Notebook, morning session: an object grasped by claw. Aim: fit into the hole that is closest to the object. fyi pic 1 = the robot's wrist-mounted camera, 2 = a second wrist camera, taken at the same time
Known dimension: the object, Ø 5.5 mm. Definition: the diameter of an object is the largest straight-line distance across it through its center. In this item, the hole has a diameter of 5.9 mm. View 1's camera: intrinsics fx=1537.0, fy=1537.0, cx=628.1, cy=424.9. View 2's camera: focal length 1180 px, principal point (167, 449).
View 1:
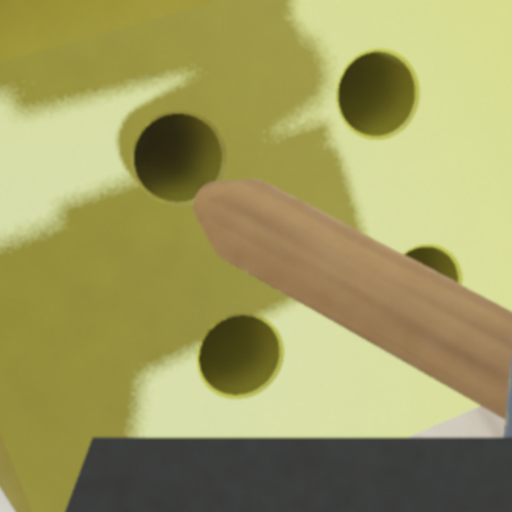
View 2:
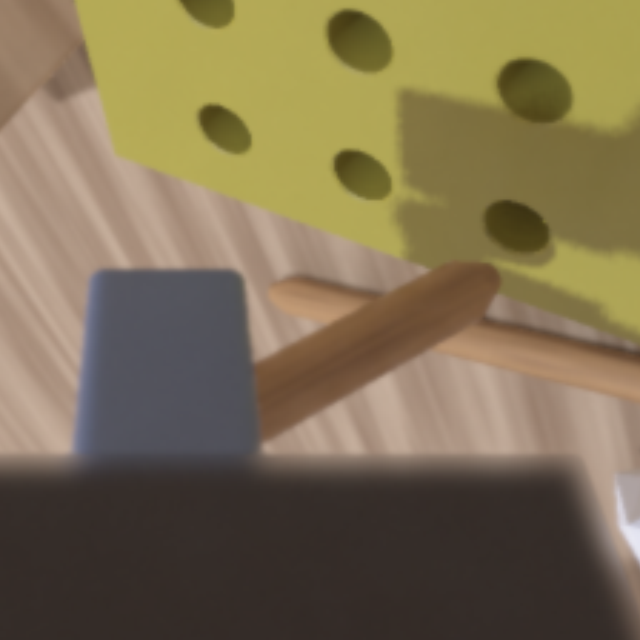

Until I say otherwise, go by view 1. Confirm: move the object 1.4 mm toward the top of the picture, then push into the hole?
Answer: No. Tilt the object's tail end 20° to the left and 12° toward the top of the picture, pivoting on its tip. Then make that move, and slide it straight in.
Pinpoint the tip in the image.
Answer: (210, 201)
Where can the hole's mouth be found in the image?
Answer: (179, 158)
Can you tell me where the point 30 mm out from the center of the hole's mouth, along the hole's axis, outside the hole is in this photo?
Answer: (365, 271)
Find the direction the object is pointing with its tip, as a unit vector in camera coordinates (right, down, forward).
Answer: [-0.78, -0.43, 0.46]
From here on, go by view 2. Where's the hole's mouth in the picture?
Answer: (515, 228)
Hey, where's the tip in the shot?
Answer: (487, 278)
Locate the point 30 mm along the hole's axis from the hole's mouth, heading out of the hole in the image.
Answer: (344, 497)
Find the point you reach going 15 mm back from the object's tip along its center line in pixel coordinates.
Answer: (358, 348)
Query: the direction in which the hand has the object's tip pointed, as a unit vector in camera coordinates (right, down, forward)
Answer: [0.78, -0.43, 0.46]
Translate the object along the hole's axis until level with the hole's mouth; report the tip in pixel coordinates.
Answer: (523, 221)
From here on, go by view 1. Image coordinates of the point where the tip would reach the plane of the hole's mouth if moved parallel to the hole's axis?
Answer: (175, 179)
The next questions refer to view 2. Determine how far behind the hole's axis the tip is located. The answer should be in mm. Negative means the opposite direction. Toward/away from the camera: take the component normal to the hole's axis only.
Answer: -1.4
